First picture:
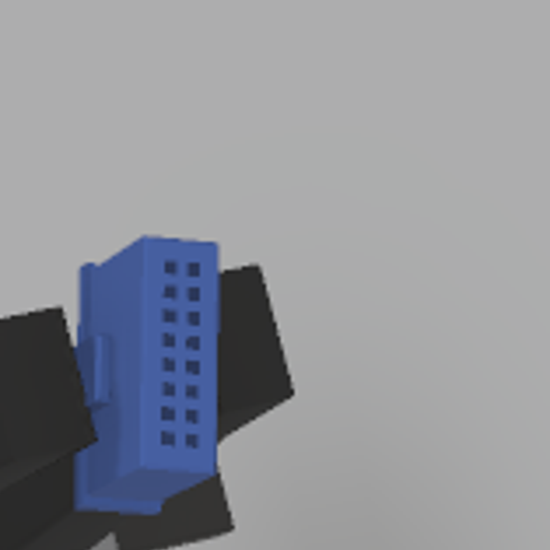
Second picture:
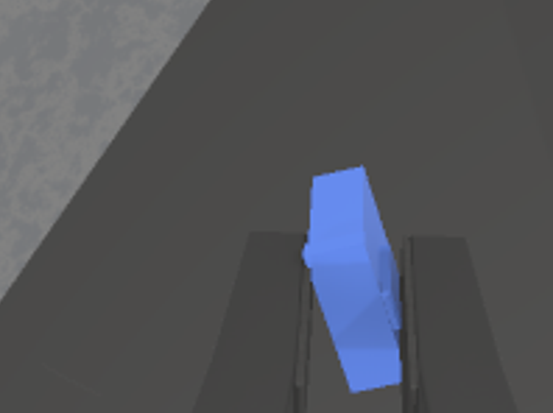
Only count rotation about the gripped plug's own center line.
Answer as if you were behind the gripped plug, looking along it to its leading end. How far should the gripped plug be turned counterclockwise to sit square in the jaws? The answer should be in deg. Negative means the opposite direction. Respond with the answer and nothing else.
-16.7

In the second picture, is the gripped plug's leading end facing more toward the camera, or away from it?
away

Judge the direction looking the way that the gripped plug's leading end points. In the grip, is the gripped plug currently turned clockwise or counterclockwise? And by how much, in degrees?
counterclockwise, 16.7°

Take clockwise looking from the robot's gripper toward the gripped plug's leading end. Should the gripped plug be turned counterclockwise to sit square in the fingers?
no

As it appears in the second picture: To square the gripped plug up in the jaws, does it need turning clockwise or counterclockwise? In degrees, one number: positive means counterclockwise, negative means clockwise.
-16.7

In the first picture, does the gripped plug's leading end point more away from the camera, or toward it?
toward
